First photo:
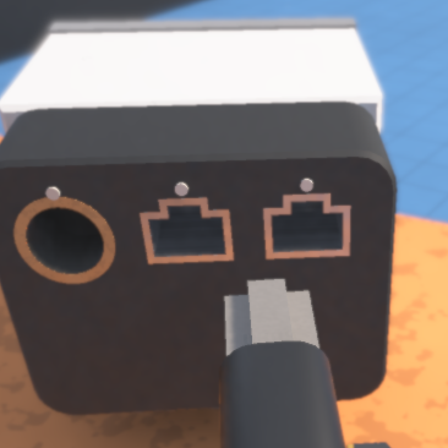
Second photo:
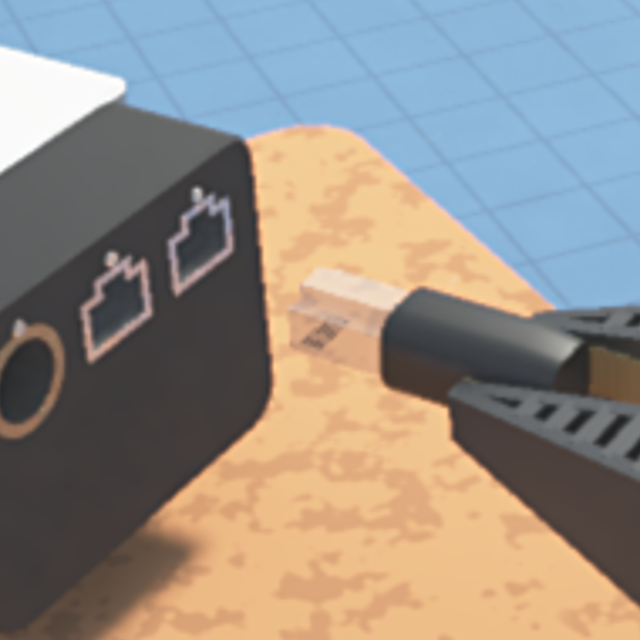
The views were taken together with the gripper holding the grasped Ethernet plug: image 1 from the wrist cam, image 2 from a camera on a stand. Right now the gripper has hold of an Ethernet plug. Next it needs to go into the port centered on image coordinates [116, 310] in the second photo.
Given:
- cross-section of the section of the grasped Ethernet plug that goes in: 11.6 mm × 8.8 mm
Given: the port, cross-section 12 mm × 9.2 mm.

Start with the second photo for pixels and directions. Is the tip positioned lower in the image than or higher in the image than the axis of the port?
higher
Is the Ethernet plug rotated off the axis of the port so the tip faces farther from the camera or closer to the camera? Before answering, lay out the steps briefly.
If it were straight, the Ethernet plug would be seen about 59° from end-on
It's seen about 62° from end-on
Its rear end leans 62 - 59 = 3° farther from the camera, so its tip points closer to the camera
Final answer: closer
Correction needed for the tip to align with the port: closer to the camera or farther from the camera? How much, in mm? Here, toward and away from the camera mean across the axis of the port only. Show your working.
The second photo: tip at (310, 308), port at (116, 310)
The first photo: tip at (268, 312), port at (187, 237)
Let g be the gap along the axis, d the offset away from the second photo's camera, and s the offset downward in the second photo
s ≈ -8.6 mm
In the second photo it looks 25.5 mm out along the axis: 0.82 g + 0.57 d + 0.01 s = 25.5
In the first photo it looks 12.3 mm across the axis (right is positive): 0.9 d - 0.44 s = 12.3
Solving: g = 24.6 mm, d = 9.5 mm
Final answer: 9.5 mm closer
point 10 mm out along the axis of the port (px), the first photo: (184, 267)
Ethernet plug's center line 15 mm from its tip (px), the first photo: (275, 380)
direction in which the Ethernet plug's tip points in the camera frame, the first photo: [-0.13, -0.65, 0.75]
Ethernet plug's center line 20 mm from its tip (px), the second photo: (434, 346)
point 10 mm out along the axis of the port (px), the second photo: (173, 329)
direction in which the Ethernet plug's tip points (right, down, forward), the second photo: [-0.85, -0.21, 0.48]
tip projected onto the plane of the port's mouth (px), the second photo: (171, 264)
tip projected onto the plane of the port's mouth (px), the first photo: (265, 230)
